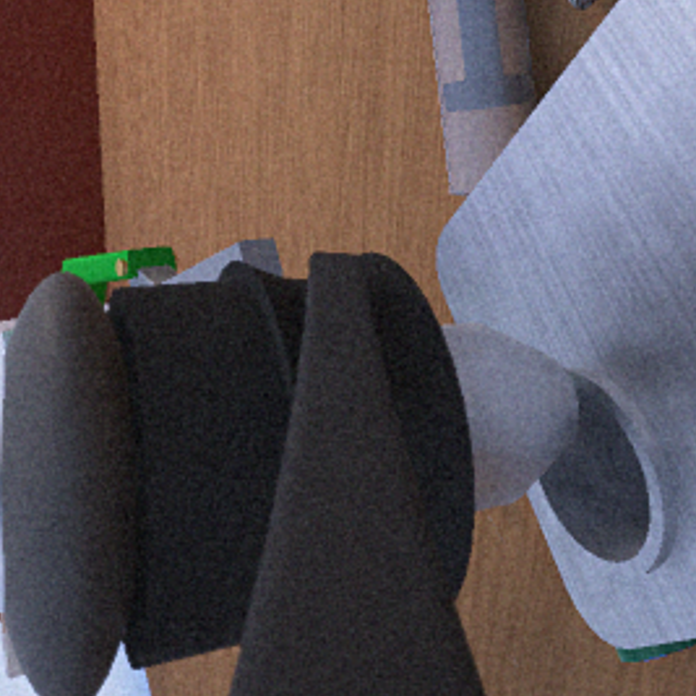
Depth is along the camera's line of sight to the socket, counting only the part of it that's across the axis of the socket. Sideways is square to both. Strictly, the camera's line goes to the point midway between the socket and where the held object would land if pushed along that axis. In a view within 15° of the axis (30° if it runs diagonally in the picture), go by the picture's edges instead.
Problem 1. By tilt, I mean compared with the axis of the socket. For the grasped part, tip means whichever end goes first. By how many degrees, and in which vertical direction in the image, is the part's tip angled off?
5° down

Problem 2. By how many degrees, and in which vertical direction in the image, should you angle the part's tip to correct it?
5° up

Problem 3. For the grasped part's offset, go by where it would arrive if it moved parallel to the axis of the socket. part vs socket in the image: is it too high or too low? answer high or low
high

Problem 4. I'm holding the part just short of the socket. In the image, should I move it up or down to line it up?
down

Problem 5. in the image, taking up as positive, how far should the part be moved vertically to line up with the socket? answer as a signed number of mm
-10.8 mm
